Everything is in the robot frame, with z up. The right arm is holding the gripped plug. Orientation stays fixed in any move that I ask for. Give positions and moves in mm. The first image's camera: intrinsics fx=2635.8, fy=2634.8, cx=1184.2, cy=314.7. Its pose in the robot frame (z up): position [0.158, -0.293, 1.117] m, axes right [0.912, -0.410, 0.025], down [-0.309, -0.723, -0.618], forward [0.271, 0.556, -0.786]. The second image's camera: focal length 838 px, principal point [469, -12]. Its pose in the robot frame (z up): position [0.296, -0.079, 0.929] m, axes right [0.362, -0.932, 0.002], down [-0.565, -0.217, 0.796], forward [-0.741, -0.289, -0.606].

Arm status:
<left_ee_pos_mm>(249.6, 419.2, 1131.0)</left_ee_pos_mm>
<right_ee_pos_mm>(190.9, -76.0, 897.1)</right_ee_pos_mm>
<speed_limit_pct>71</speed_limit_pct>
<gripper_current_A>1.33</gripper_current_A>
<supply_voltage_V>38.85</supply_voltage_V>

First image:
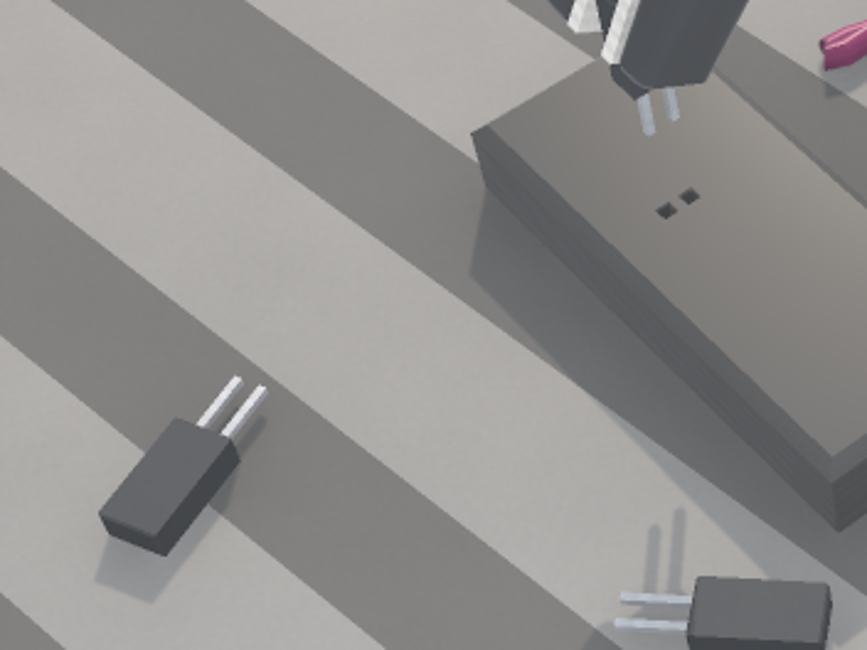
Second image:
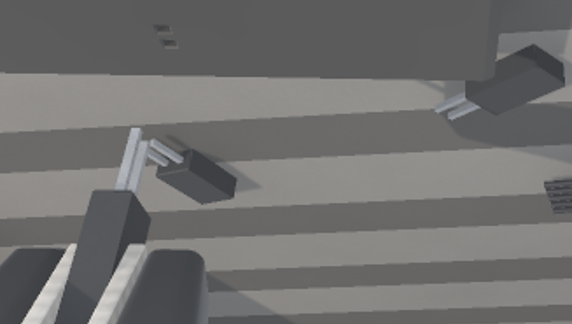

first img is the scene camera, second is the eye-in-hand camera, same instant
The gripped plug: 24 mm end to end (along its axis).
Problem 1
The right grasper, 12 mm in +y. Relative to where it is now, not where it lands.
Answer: (0.0, 12.0, 0.0)
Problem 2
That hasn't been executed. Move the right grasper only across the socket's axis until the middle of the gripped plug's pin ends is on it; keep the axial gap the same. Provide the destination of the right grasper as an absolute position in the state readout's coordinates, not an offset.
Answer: (191.1, -75.9, 897.1)
